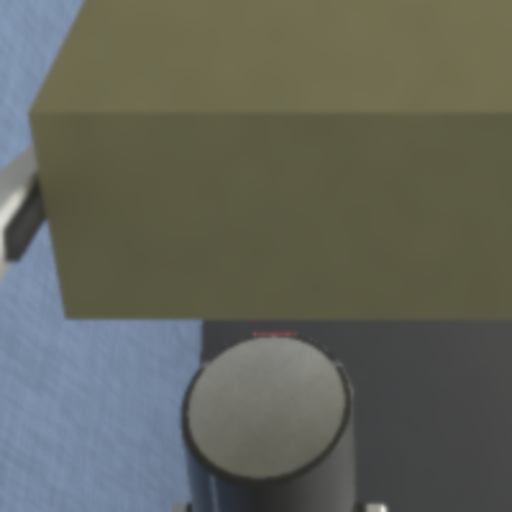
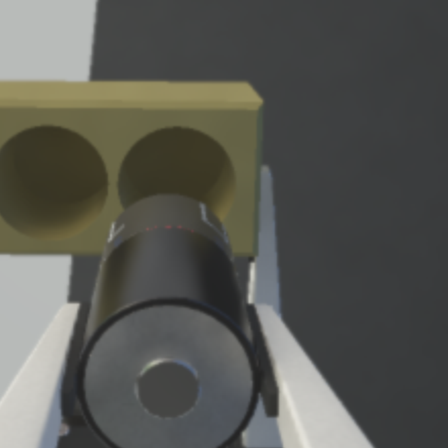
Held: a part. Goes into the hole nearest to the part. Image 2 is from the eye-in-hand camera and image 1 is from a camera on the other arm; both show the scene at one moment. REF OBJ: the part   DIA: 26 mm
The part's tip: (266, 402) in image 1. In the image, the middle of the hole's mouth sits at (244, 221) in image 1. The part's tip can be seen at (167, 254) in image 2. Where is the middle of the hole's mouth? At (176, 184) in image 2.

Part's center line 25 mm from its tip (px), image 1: (275, 507)
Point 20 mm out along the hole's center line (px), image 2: (179, 210)
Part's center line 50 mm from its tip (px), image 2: (168, 385)
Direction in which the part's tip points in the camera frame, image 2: [0.01, -0.16, 0.99]
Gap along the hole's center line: 29.6 mm
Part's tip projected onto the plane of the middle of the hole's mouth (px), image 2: (166, 210)
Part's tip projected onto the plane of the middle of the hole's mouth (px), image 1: (257, 255)

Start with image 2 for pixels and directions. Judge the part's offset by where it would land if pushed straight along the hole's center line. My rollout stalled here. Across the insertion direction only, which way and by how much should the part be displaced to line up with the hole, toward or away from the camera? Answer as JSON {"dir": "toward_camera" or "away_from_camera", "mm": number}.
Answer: {"dir": "toward_camera", "mm": 6.3}

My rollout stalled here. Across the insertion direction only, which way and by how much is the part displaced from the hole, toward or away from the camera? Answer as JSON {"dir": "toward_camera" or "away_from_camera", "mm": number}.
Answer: {"dir": "away_from_camera", "mm": 6.3}

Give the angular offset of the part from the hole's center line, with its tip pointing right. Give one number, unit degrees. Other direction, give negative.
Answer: 1
